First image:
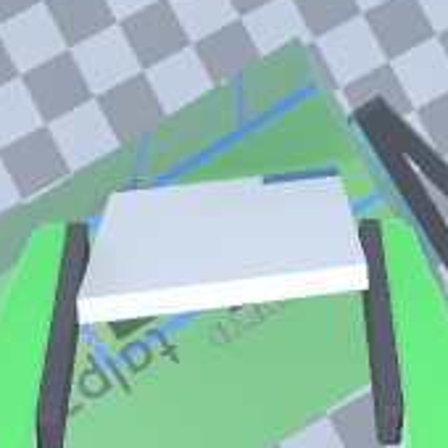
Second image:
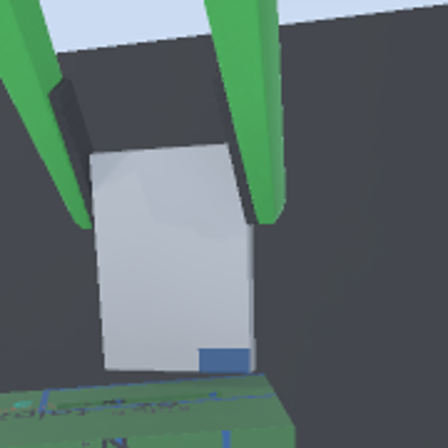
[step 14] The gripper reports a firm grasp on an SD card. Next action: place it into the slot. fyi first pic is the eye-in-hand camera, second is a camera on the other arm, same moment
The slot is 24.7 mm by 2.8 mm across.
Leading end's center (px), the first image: (225, 189)
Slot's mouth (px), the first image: (210, 268)
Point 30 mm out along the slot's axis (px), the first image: (205, 384)
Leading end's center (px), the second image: (178, 370)
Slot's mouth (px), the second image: (139, 400)
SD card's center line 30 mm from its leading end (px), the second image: (168, 162)
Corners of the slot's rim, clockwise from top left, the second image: (57, 404), (221, 391), (223, 396), (56, 408)
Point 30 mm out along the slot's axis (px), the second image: (126, 187)
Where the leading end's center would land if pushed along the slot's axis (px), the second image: (178, 386)
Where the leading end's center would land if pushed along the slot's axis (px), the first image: (225, 183)

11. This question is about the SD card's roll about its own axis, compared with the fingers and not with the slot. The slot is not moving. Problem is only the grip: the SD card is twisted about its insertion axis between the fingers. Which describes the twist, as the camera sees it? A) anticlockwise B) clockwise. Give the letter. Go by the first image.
A

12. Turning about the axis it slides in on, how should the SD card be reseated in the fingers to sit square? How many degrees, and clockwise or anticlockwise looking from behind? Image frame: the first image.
6 degrees clockwise

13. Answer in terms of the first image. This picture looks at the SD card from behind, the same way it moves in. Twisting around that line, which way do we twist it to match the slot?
Counterclockwise.

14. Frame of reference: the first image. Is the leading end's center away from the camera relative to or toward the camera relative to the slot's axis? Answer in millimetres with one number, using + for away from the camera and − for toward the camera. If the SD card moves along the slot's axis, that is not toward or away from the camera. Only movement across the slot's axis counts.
-9.3

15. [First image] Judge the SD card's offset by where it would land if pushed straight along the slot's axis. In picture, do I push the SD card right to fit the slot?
No
